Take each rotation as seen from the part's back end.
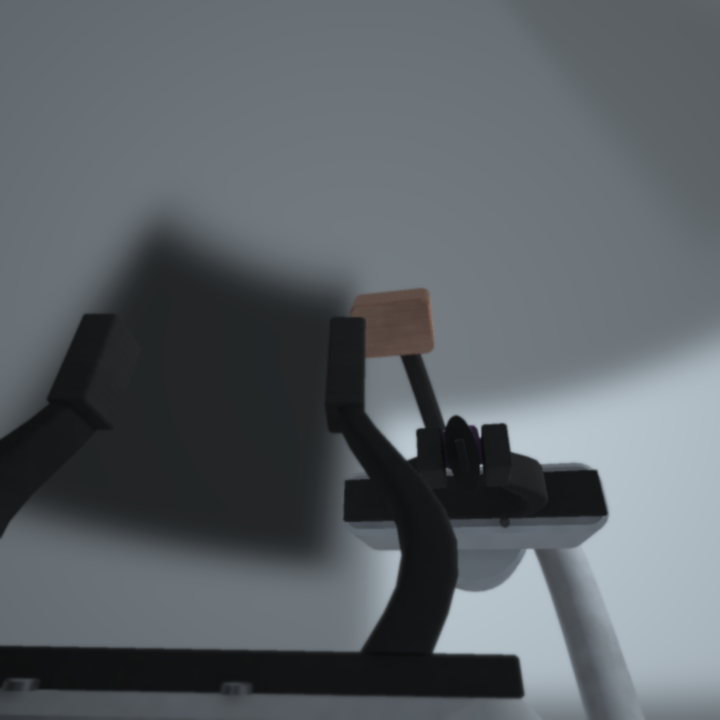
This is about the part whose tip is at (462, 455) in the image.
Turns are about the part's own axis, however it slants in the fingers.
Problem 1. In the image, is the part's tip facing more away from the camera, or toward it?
Toward
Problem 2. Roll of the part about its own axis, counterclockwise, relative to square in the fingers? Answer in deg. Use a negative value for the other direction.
-7.2
